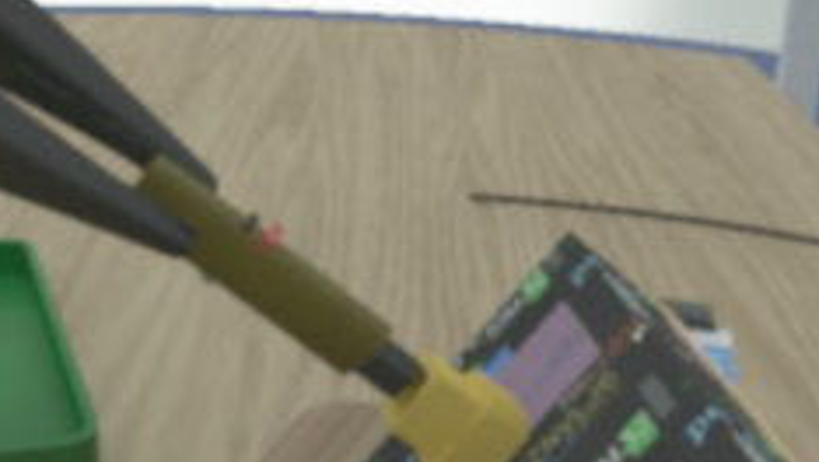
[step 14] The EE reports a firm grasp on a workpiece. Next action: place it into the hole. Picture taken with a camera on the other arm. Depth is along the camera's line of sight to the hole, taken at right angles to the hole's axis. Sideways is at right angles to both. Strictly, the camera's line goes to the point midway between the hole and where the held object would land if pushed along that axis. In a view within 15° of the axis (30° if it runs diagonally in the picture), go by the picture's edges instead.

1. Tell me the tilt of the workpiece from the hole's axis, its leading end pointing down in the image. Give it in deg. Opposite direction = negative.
2
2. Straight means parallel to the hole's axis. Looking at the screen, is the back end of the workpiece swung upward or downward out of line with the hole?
upward
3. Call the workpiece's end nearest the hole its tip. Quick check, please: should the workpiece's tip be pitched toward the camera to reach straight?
No
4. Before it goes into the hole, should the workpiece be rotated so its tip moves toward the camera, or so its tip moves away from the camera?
It should be rotated so its tip moves away from the camera.
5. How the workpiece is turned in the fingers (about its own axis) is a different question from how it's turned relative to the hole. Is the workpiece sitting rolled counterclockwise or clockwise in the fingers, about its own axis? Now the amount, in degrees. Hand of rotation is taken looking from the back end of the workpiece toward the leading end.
Hard to tell from this view: somewhere between 9° clockwise and 29° counterclockwise. A closer look or another angle would help.
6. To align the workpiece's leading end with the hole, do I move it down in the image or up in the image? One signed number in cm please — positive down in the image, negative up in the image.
0.08
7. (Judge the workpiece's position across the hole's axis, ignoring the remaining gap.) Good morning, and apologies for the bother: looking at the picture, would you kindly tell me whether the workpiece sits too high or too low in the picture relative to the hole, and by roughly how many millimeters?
Too high, by 0.8 mm
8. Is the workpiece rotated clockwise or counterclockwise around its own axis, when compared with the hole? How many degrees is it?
Can't tell exactly from this view: probably between 45° clockwise and 7° clockwise. I'd look again from closer, or from another side.
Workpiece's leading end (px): (407, 382)
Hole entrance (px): (408, 389)
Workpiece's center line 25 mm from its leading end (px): (279, 286)
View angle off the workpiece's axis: 74°
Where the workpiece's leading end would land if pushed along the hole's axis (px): (410, 384)
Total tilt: 8°
